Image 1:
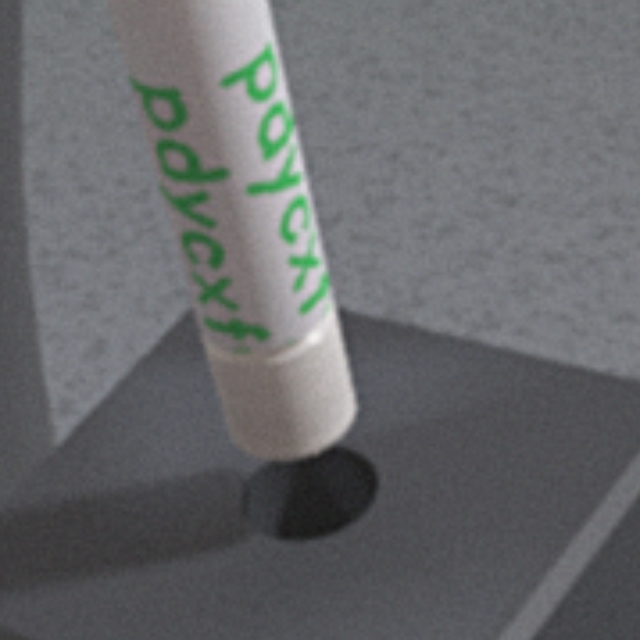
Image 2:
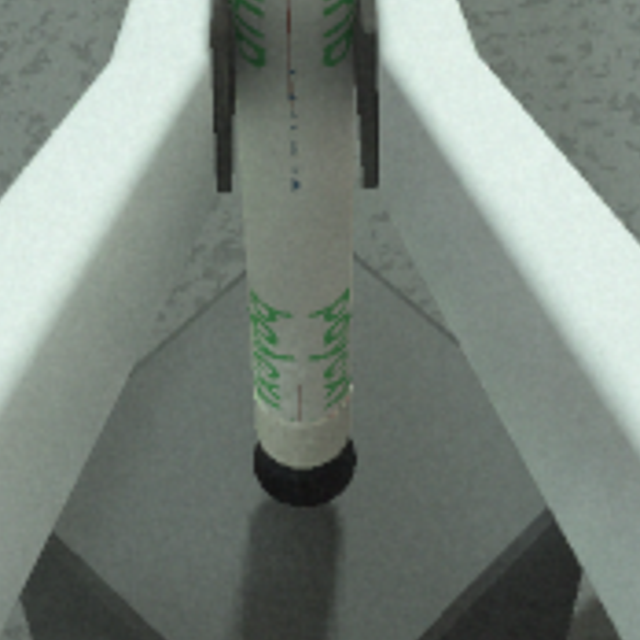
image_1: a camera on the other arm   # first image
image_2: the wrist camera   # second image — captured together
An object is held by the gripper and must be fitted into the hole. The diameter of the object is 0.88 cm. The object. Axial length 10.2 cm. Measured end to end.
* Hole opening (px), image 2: [304, 459]
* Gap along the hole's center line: 6.0 mm
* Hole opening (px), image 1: [309, 492]
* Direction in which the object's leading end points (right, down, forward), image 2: [-0.04, 0.57, 0.82]
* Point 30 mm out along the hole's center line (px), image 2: [302, 301]
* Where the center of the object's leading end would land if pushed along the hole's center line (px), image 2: [304, 458]
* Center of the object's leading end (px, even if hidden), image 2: [303, 429]
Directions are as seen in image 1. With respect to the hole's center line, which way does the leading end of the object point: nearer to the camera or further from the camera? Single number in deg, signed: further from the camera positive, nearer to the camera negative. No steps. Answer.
-0.2
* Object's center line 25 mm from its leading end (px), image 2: [300, 294]
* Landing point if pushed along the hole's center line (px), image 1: [310, 491]
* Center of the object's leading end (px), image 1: [294, 427]
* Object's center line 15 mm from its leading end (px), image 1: [249, 248]
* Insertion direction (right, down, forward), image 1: [0.27, 0.66, 0.70]
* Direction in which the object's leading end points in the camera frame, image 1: [0.27, 0.66, 0.70]
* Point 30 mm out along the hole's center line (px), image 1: [217, 128]
